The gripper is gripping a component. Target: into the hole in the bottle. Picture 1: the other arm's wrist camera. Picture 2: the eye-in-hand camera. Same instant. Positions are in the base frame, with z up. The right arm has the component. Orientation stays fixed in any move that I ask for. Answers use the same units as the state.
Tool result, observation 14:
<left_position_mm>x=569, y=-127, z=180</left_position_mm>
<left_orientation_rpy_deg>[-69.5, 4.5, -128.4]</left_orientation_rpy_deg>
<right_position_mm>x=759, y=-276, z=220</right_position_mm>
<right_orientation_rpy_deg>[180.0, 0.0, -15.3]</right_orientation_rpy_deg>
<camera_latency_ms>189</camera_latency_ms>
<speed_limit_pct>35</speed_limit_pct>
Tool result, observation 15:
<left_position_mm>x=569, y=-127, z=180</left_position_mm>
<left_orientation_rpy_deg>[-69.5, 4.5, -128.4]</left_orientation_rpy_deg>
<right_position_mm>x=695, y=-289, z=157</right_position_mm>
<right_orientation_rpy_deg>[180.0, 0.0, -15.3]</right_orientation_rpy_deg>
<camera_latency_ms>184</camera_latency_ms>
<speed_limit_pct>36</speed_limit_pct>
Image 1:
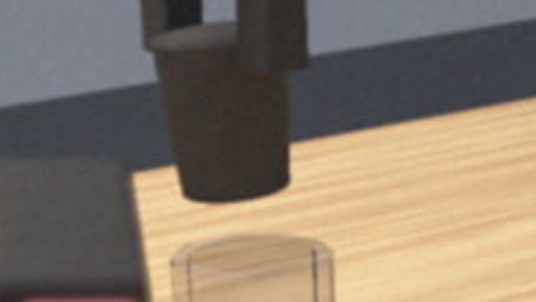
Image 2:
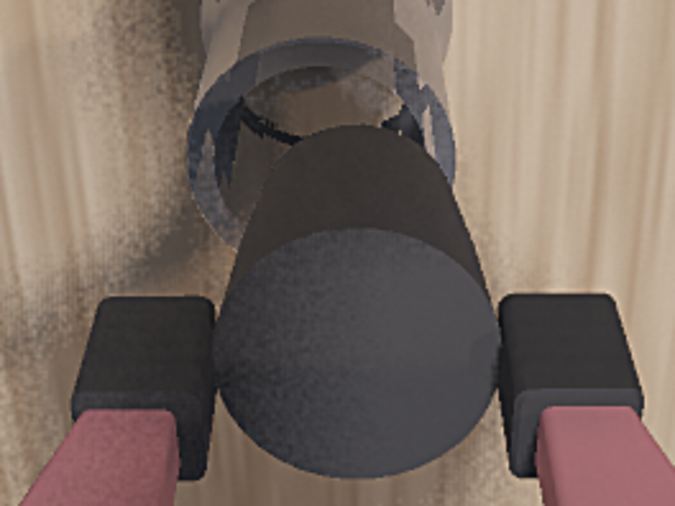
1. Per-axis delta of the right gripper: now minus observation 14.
x=-64, y=-13, z=-63

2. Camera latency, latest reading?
184 ms

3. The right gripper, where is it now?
x=695, y=-289, z=157

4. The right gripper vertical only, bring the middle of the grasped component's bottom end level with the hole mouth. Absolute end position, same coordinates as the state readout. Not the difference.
x=695, y=-289, z=144
